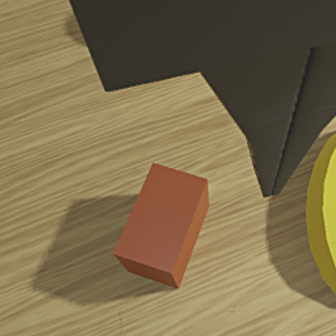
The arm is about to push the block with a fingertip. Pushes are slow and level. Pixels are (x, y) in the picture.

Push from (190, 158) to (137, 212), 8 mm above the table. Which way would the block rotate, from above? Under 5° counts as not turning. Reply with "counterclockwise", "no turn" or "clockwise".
counterclockwise
